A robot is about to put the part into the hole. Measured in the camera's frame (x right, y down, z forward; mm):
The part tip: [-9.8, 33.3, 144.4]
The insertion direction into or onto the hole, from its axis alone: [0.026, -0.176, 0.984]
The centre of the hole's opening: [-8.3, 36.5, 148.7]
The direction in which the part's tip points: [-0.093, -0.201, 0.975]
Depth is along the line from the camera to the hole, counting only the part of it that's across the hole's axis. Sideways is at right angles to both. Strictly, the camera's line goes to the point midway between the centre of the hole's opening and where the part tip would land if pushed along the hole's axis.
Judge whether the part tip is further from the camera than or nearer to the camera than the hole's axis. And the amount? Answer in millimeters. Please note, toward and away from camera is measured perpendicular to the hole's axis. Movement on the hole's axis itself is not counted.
nearer, 3.5 mm

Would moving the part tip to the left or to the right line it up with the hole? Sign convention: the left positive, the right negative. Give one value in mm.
-2.1

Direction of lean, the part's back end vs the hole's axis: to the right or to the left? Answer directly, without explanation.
right
